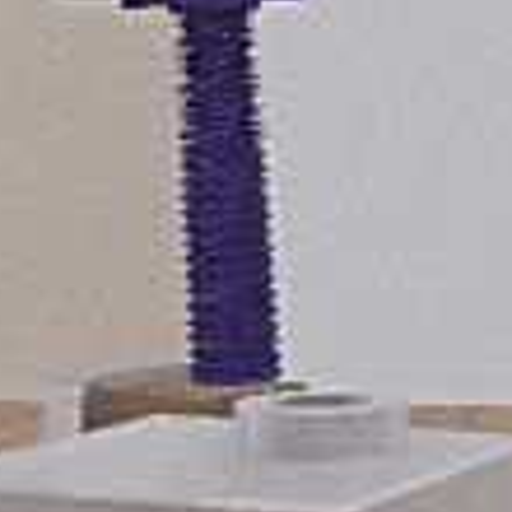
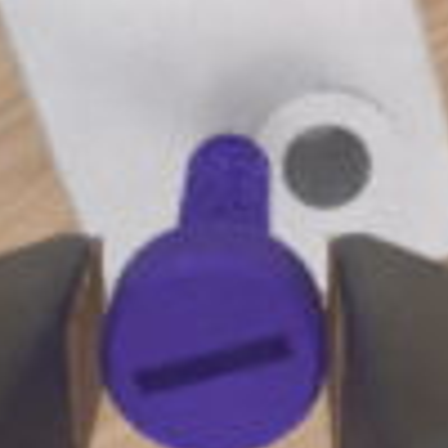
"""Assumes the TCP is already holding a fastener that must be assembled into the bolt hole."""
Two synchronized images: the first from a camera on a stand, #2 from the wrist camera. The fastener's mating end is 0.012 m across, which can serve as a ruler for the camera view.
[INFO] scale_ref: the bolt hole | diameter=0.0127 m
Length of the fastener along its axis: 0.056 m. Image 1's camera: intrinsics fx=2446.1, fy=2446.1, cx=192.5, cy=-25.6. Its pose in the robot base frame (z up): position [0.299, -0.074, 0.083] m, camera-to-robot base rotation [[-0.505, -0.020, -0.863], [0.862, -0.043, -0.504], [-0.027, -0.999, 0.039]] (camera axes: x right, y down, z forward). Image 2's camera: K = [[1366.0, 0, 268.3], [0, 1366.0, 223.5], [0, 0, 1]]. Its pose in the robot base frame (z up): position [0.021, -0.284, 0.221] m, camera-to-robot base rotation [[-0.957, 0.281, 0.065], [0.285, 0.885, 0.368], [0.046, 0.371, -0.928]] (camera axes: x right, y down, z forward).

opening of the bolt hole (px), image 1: (320, 401)
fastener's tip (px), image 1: (236, 379)
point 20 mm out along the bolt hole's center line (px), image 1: (316, 242)
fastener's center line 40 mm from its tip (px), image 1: (216, 54)
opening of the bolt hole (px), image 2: (326, 167)
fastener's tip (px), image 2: (228, 172)
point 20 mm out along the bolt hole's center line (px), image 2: (339, 220)
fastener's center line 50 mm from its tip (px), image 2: (215, 336)
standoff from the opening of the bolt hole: 4 mm
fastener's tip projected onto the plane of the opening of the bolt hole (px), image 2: (228, 162)
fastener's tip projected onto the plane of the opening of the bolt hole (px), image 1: (237, 413)

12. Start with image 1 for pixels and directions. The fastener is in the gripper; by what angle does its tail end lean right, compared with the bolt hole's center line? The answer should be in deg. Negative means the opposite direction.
-1.9

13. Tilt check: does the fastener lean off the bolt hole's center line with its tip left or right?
right

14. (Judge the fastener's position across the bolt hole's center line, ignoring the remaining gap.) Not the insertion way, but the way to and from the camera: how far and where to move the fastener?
9 mm farther from the camera

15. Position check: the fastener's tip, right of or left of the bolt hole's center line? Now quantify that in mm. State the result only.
left, 10 mm
